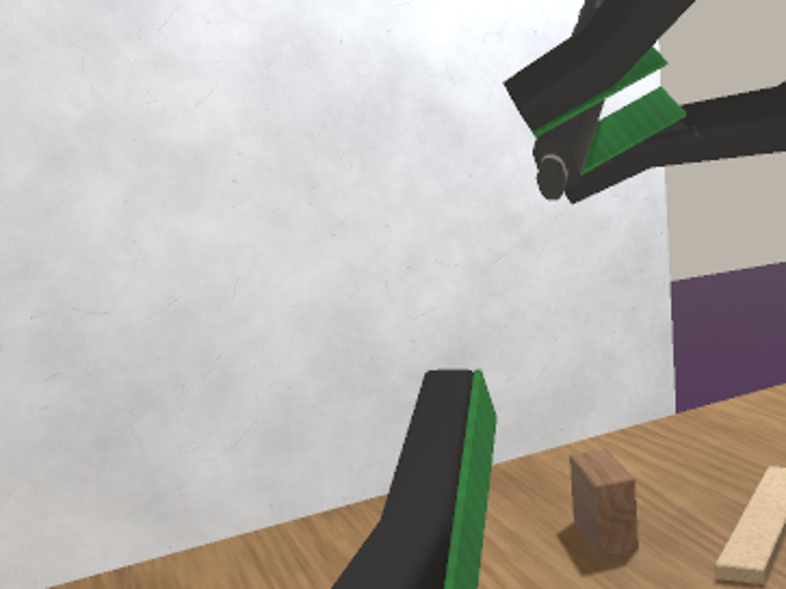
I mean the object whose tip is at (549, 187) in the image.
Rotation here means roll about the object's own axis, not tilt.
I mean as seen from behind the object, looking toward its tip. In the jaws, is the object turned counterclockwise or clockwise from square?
counterclockwise
